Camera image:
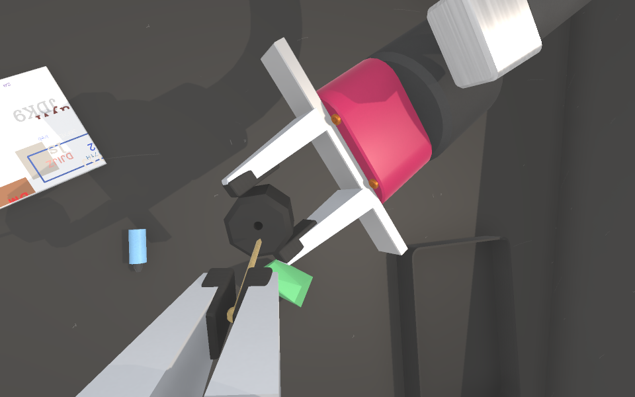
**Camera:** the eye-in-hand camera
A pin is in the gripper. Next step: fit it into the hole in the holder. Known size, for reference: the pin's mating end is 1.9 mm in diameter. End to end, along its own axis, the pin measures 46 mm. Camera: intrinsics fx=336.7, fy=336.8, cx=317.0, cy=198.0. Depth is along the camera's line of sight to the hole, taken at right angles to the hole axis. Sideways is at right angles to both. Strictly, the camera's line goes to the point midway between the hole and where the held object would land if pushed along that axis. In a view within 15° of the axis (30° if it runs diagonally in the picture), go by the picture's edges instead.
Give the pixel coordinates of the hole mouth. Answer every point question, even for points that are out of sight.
(258, 225)
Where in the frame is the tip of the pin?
(260, 238)
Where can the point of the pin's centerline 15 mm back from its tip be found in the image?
(254, 257)
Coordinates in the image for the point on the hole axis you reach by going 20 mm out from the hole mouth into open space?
(249, 248)
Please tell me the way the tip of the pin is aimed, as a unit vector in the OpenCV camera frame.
[-0.02, -0.31, 0.95]
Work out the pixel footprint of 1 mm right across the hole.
2.6
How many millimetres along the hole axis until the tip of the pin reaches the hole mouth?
3.4 mm
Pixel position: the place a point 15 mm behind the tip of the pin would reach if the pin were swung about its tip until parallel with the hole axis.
(254, 256)
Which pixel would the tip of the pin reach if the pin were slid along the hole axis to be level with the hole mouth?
(261, 235)
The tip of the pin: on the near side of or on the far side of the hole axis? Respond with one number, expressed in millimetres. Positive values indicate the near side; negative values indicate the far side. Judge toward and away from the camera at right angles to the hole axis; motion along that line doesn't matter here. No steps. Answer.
-3.4
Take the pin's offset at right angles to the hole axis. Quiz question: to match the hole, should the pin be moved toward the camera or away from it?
Toward it
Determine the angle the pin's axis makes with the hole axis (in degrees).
1
